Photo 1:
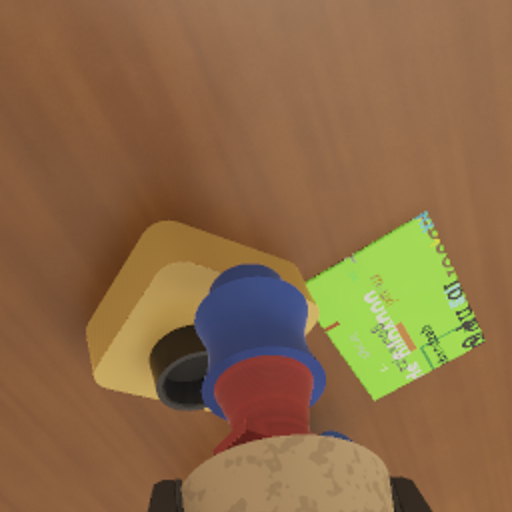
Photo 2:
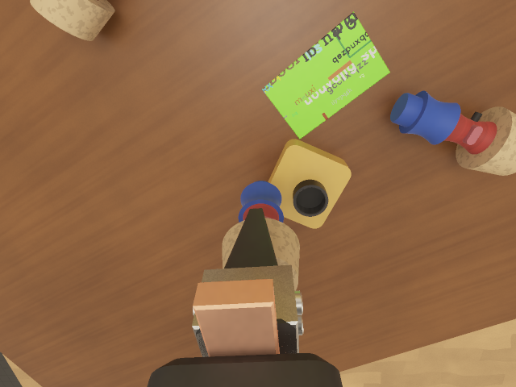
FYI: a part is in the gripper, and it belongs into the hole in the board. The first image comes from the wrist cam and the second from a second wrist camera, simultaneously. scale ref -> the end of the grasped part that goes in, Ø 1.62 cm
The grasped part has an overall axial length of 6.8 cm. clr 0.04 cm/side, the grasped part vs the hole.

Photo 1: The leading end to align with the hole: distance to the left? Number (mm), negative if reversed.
17.0

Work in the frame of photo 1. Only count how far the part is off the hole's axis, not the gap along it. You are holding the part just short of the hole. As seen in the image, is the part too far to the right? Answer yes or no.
Yes

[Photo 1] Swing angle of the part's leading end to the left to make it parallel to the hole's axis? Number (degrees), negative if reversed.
9

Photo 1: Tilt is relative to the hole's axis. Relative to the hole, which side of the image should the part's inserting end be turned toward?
Left

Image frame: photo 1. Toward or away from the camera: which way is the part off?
Toward the camera
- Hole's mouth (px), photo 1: (198, 382)
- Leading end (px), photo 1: (246, 290)
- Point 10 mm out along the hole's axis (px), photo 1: (209, 414)
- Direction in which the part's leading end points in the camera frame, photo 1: [-0.04, -0.71, 0.70]
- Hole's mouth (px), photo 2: (310, 201)
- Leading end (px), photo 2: (261, 191)
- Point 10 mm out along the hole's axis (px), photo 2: (312, 208)
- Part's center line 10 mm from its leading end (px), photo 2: (261, 201)
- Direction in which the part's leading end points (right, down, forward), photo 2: [0.01, -0.53, 0.85]
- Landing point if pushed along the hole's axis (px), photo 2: (261, 191)
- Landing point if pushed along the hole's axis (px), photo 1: (244, 286)
